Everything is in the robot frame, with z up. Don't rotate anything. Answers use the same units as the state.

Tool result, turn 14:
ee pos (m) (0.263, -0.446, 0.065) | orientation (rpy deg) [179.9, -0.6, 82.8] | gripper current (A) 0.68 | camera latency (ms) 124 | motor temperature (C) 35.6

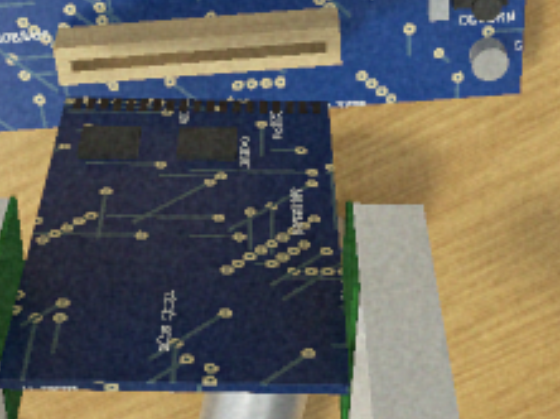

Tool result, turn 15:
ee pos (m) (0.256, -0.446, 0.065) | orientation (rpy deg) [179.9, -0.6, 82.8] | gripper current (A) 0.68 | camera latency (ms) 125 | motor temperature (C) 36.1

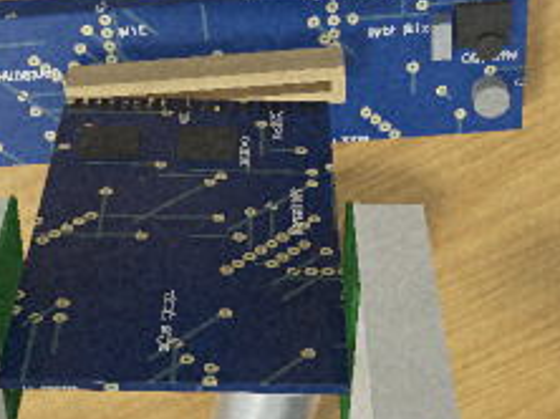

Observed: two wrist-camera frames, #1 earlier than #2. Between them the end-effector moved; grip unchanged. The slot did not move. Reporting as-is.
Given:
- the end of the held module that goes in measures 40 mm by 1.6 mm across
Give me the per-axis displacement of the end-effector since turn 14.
(-0.007, 0.000, 0.000)
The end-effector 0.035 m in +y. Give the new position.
(0.256, -0.411, 0.065)
